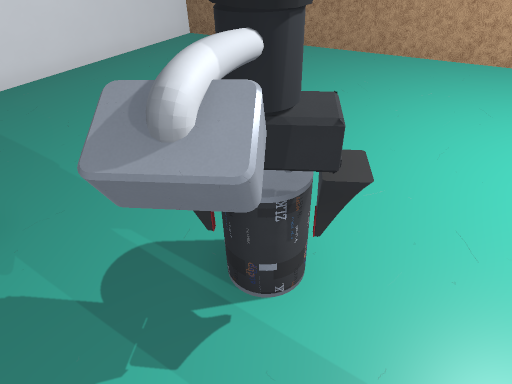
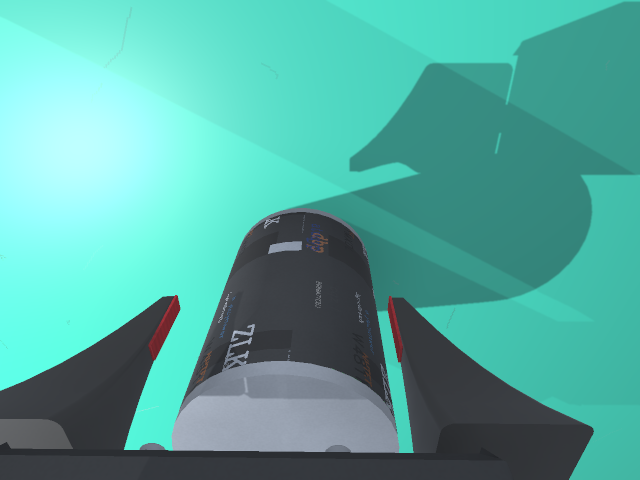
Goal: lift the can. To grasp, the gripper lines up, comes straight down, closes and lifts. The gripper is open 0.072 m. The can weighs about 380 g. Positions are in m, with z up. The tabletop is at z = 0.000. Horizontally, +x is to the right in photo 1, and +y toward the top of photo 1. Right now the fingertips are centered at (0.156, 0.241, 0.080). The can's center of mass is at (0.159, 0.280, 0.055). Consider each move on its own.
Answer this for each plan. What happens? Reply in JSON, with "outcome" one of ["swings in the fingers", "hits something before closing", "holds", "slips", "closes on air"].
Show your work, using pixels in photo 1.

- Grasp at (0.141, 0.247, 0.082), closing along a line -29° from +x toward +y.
Open fingertips: (203, 211) and (286, 241)
Their height above the table: 0.082 m
Way in: clear.
The fingers overlap it by 0.028 m from their tips.
They meet a corner or a slope.
That's too steep for friction to hold.
Answer: {"outcome": "slips"}

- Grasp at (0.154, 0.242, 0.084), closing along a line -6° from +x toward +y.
Open fingertips: (212, 224) and (310, 229)
Their height above the table: 0.084 m
Way in: clear.
The fingers overlap it by 0.026 m from their tips.
They meet a corner or a slope.
That's too steep for friction to hold.
Answer: {"outcome": "slips"}
